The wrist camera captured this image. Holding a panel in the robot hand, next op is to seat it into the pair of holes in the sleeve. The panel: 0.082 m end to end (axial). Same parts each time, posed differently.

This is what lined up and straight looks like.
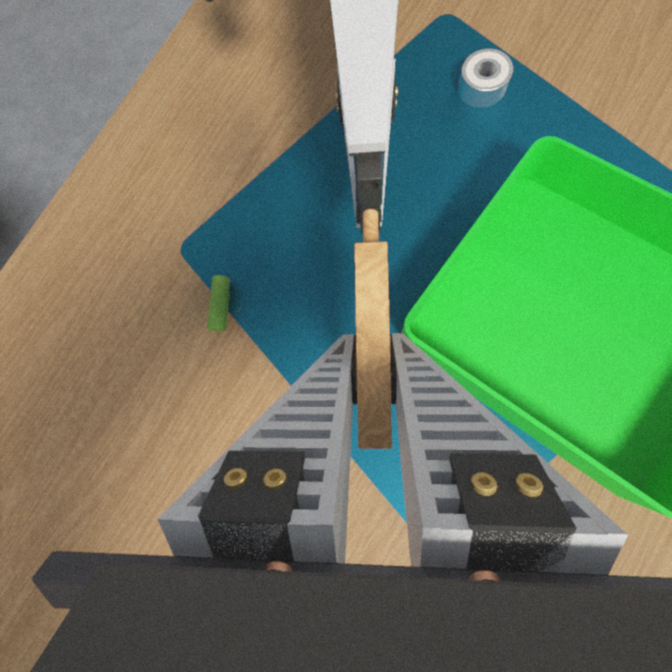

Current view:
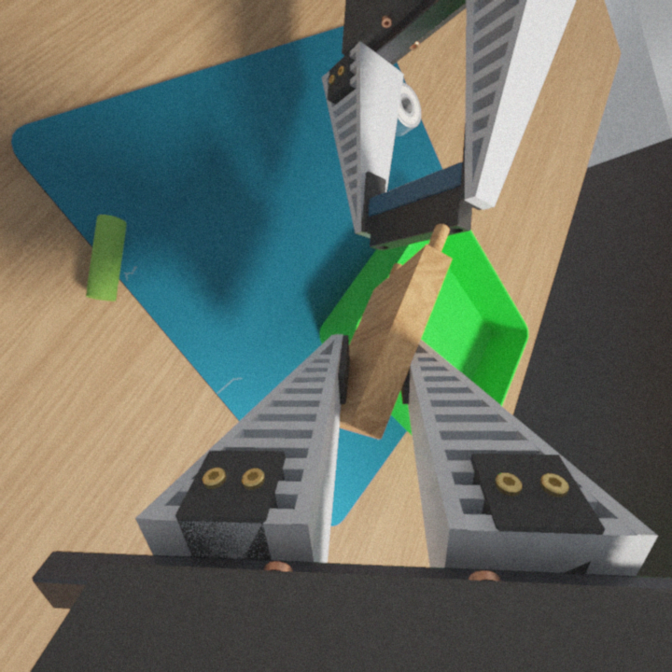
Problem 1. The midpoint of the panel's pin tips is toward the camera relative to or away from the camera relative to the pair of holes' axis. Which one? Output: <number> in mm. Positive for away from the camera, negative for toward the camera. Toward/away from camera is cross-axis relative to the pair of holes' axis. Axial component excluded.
-1.6

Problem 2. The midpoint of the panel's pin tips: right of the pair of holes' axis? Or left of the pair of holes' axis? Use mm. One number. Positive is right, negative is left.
1.9
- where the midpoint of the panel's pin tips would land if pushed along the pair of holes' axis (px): [419, 238]

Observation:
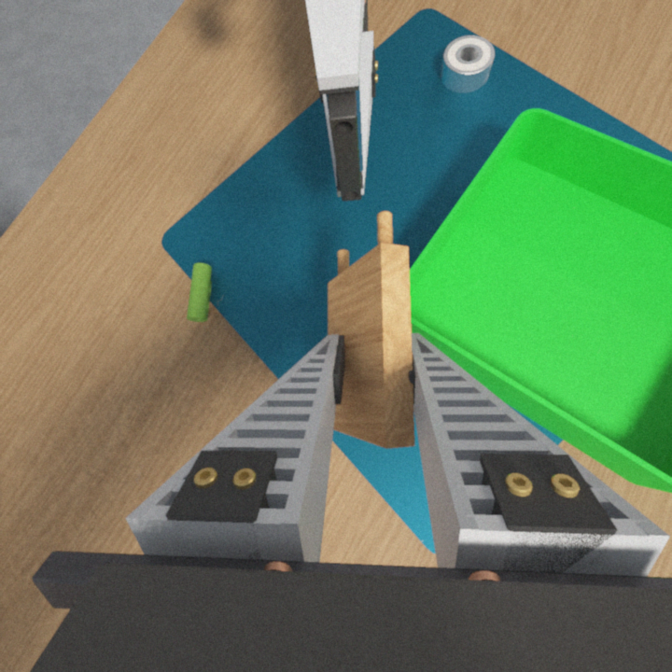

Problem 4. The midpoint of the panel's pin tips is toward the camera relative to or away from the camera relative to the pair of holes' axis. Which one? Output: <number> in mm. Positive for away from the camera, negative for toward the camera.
12.9

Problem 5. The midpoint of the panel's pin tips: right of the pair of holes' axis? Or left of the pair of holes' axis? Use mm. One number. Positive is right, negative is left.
4.2
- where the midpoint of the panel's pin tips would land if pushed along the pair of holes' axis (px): [359, 185]

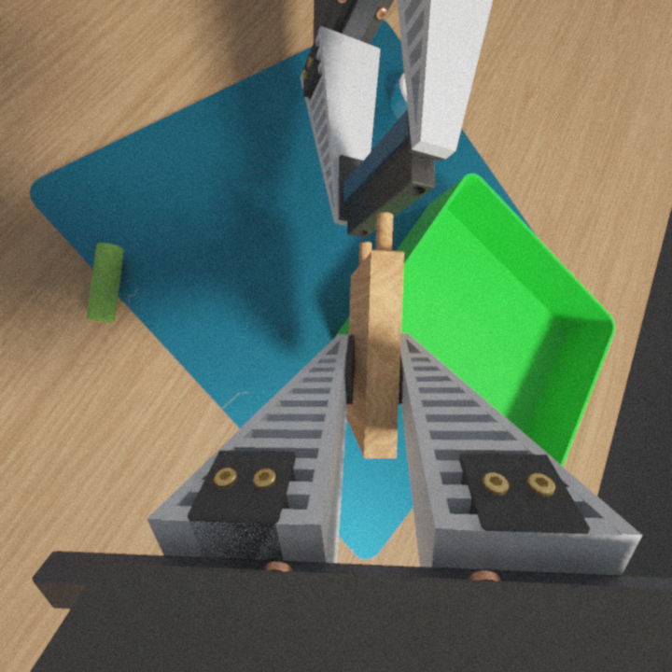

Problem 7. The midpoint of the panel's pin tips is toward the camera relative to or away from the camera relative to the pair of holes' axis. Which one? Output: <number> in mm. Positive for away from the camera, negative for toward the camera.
7.1

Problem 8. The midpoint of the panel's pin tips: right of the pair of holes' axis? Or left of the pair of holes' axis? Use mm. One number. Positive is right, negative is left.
-4.0
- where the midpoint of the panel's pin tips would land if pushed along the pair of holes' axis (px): [373, 222]

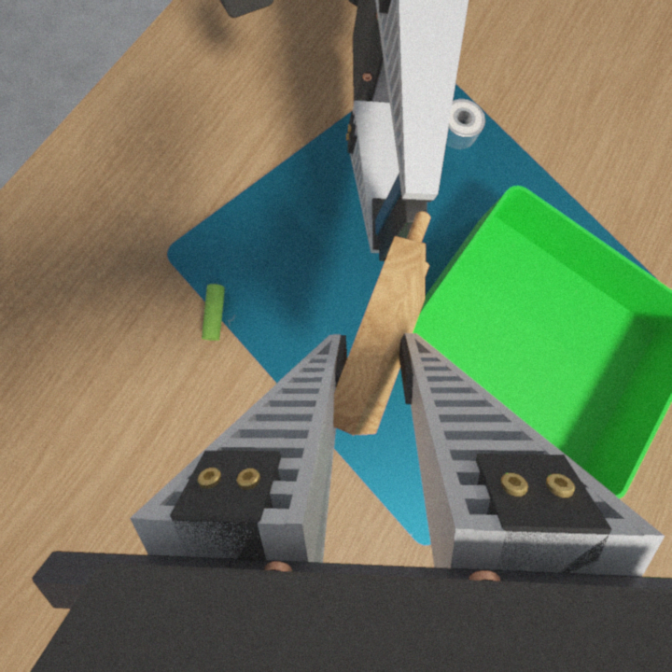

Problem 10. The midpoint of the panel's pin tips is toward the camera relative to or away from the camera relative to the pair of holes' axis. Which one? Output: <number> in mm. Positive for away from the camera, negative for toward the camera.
-17.5

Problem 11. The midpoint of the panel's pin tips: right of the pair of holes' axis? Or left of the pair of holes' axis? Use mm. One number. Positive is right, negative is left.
10.4
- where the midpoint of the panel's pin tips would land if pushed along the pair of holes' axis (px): [423, 227]

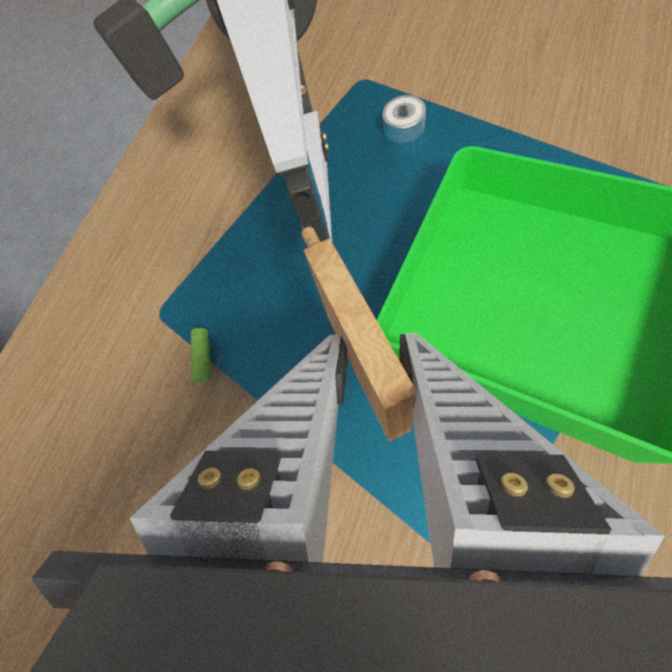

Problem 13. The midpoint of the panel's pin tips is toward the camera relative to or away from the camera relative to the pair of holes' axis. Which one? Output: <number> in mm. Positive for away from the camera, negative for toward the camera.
5.8

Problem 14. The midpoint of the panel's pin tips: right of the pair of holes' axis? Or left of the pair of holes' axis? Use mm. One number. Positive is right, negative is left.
-1.4
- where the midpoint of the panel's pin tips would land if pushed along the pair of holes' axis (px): [311, 233]

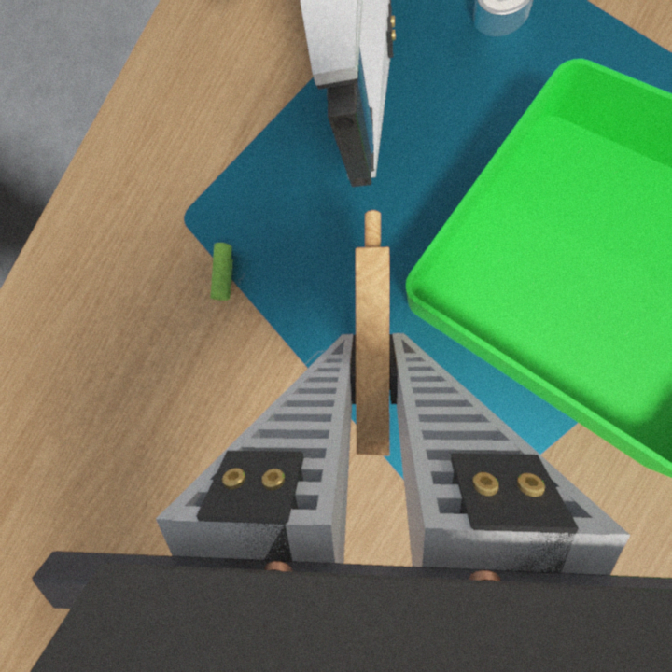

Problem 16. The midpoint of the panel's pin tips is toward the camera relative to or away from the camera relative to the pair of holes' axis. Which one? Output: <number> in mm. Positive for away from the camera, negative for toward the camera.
10.5

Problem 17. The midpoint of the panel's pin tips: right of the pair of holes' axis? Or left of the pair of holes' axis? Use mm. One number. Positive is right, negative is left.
7.1
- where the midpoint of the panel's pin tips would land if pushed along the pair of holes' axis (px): [371, 169]

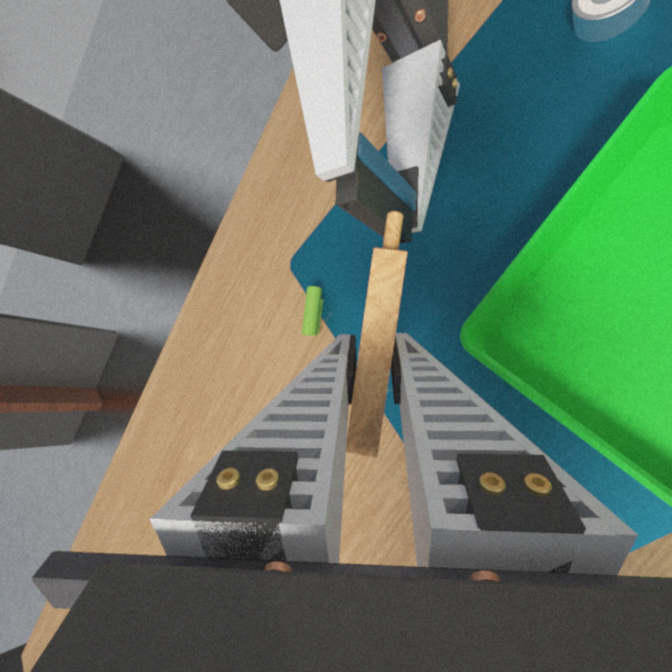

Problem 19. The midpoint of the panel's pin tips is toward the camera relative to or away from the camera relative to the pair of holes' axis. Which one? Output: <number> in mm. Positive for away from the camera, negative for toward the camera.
-3.0

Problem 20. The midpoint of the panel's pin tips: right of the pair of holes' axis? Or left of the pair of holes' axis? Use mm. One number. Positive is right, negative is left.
6.0
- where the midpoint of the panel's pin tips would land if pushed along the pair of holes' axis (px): [392, 222]
